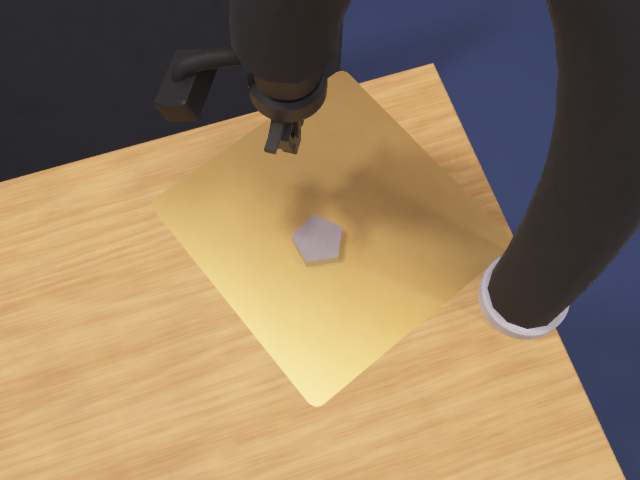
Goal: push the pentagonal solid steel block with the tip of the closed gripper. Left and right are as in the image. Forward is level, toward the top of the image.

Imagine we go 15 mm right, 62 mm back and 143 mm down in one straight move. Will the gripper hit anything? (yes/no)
yes
